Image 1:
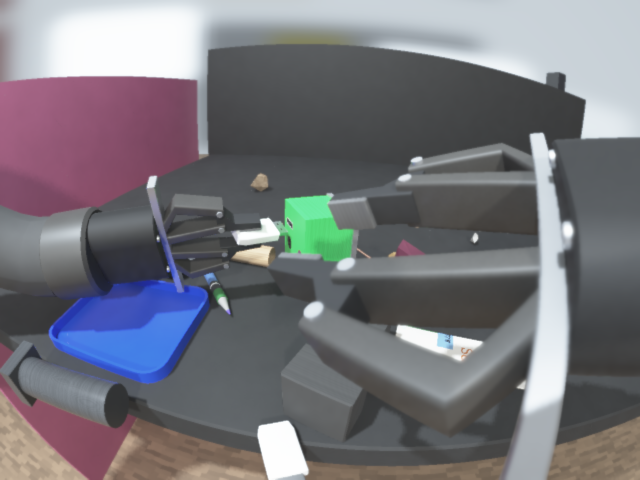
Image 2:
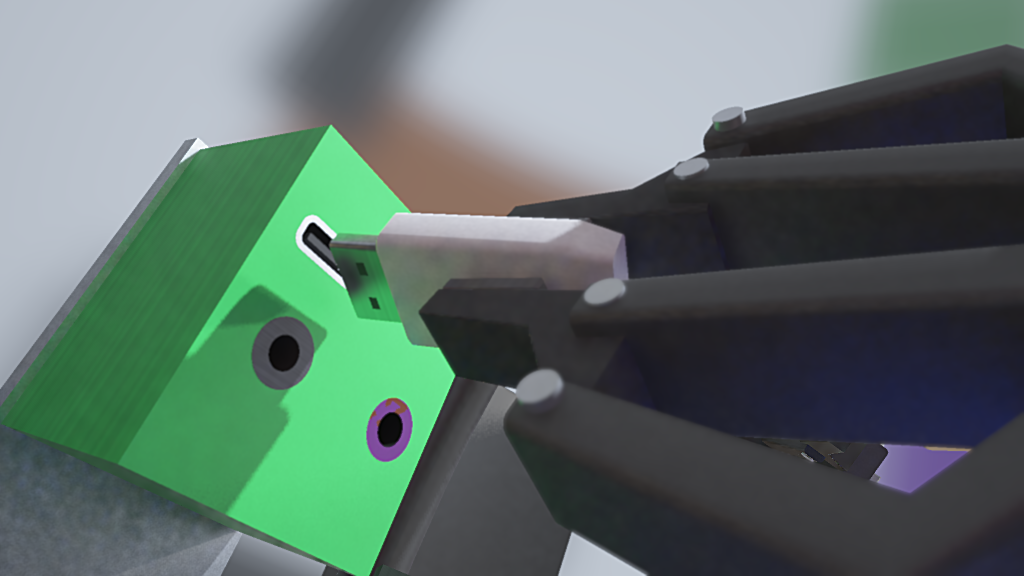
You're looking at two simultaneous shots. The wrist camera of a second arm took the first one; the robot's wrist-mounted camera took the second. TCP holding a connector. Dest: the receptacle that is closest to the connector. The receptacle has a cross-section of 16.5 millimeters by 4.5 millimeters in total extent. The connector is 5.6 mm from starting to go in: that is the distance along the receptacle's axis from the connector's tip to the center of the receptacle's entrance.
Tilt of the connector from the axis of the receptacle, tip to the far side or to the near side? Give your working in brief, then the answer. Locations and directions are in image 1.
If it were straight, the connector would be seen about 75° from end-on
It's seen about 60° from end-on
Its back end leans 75 - 60 = 15° to the near side, so its tip points to the far side
Answer: Far side
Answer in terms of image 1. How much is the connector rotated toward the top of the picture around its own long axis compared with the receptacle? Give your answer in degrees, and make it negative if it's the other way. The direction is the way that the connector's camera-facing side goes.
-18
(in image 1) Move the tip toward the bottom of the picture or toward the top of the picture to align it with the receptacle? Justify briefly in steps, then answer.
Tip at (283, 227), receptacle at (289, 223)
Gap along the axis ≈ 5.6 mm
Pushed straight in, it lands at (289, 227)
Its miss has a component of 4.0 px toward the bottom of the picture
Scale that way ≈ 1.13 px/mm
Offset = 4.0 / 1.13 = 3.5 mm
Answer: Up
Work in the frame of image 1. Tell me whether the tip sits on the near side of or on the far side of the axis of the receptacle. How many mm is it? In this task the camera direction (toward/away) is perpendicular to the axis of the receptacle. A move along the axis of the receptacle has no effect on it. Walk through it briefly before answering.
Image 1: tip at (283, 227), receptacle at (289, 223)
Image 2: tip at (348, 276), receptacle at (337, 258)
Let g be the gap along the axis, d the offset away from image 1's camera, and s the offset downward in image 1
s ≈ 3.5 mm
In image 1 it looks 5.8 mm out along the axis: 0.96 g + 0.28 d = 5.8
In image 2 it looks 1.8 mm out along the axis: 0.64 g - 0.75 d - 0.17 s = 1.8
Solving: g = 5.6 mm, d = 1.6 mm
Answer: Far side, 1.6 mm
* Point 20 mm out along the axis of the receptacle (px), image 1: (267, 225)
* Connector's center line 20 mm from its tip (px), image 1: (263, 230)
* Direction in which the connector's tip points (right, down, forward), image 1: [0.79, -0.13, 0.60]
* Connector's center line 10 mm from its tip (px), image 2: (401, 281)
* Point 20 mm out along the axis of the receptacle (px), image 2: (421, 257)
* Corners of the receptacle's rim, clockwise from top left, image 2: (311, 218), (371, 275), (361, 295), (298, 239)
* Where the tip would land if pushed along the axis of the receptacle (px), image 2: (327, 276)
